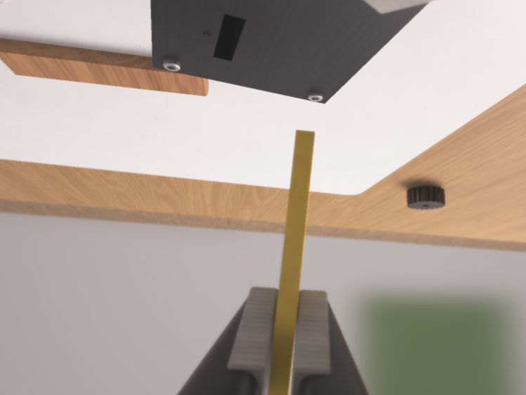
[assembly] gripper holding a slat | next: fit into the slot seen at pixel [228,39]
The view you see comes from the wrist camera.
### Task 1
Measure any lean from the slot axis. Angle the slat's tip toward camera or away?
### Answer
away
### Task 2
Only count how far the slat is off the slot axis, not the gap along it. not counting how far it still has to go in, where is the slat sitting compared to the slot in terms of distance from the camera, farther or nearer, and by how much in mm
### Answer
farther, 5 mm
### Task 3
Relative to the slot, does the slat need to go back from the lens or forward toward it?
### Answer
Forward toward the lens, 5 mm.
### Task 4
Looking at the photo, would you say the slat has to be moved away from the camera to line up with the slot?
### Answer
No
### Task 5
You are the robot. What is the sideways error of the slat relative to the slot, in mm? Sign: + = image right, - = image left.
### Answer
+23 mm
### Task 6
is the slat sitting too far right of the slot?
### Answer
yes
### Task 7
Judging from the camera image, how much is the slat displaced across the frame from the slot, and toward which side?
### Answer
23 mm toward the right
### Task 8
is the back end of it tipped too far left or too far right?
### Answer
left
